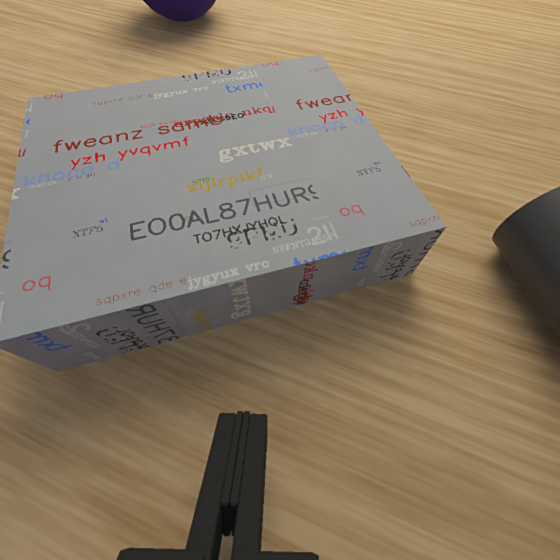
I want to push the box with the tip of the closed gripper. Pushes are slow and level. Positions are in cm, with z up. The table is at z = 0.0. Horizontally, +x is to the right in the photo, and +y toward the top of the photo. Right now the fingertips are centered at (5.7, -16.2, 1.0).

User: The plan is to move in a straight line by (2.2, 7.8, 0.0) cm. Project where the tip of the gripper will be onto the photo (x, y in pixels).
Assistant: (306, 224)

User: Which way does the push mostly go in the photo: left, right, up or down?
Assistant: up

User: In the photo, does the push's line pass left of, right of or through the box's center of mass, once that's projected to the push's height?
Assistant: Right of it

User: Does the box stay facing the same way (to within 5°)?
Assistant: No
